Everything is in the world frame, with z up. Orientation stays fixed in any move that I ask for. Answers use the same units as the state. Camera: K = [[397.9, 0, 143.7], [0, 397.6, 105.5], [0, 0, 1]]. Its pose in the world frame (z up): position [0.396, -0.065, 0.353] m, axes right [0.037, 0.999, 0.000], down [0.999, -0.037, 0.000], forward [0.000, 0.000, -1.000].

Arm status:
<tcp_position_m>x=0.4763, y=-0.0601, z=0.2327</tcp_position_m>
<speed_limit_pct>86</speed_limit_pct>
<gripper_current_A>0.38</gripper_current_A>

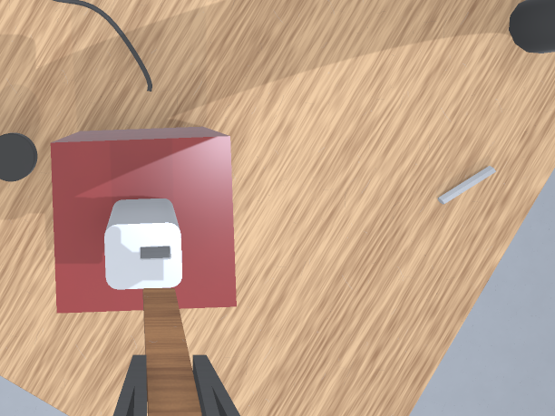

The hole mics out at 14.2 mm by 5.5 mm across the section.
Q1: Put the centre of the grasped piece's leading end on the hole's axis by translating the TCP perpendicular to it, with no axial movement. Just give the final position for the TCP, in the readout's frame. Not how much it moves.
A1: x=0.4653, y=-0.0608, z=0.2327
